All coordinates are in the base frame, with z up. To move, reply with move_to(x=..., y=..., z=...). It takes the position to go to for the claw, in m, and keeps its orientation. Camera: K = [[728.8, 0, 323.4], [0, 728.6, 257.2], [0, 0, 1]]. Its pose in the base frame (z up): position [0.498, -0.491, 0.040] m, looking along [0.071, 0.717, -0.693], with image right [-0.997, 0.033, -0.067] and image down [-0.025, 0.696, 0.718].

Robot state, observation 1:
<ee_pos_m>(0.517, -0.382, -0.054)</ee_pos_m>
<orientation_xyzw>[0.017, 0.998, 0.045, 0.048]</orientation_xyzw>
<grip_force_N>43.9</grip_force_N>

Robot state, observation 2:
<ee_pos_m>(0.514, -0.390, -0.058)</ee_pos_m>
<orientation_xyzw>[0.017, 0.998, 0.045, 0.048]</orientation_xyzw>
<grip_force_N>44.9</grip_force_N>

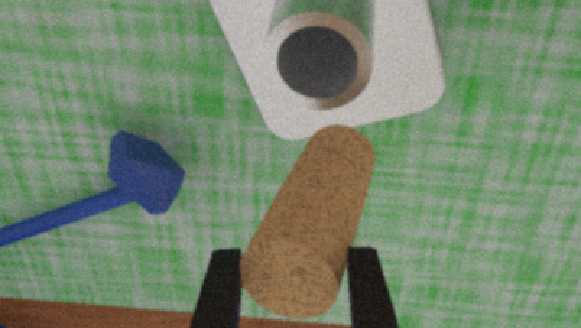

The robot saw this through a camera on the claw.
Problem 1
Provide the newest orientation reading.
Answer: [0.017, 0.998, 0.045, 0.048]
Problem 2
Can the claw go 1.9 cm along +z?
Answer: move_to(x=0.514, y=-0.390, z=-0.039)
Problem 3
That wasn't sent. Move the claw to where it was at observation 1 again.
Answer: move_to(x=0.517, y=-0.382, z=-0.054)
